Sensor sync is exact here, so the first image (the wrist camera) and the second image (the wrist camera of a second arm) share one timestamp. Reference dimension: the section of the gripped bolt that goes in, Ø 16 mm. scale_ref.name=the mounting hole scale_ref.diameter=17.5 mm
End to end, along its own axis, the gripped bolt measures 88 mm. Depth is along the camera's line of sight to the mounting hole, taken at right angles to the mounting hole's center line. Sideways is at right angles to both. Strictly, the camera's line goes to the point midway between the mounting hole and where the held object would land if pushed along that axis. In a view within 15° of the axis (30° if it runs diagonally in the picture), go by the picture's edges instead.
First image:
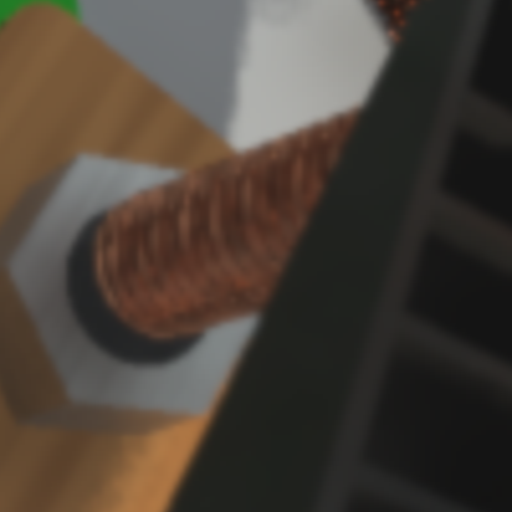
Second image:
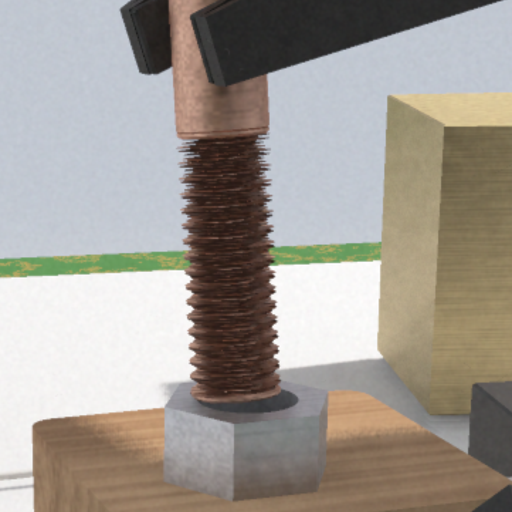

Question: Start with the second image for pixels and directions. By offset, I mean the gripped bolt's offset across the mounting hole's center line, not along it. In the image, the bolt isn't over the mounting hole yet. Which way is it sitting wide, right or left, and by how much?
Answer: Left, 2 mm
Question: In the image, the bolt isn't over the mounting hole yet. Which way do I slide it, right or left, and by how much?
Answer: Right, 2 mm
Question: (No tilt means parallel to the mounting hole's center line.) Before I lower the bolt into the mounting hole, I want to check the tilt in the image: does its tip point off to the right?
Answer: Yes
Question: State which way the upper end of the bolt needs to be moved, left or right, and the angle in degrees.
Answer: Right, 4 degrees
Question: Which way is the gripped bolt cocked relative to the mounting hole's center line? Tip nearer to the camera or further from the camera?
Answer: nearer
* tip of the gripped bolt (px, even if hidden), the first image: (155, 266)
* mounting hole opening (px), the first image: (142, 284)
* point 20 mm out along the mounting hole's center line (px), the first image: (237, 237)
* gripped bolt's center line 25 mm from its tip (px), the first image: (301, 215)
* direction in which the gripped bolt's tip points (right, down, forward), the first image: [-0.65, 0.23, 0.72]
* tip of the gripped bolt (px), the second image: (236, 394)
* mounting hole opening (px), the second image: (247, 398)
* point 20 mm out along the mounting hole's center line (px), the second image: (249, 284)
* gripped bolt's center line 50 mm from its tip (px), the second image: (221, 97)
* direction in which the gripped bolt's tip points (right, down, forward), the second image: [0.07, 0.97, 0.22]
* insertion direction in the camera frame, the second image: [0.01, 0.95, 0.31]
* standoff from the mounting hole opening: 1 mm
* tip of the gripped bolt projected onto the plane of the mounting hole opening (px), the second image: (235, 399)
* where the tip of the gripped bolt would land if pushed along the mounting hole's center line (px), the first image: (151, 268)
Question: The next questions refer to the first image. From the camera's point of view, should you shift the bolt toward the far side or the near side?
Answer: The near side
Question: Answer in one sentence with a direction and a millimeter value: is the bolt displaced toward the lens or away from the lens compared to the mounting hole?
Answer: It is displaced 2 mm away from the lens.
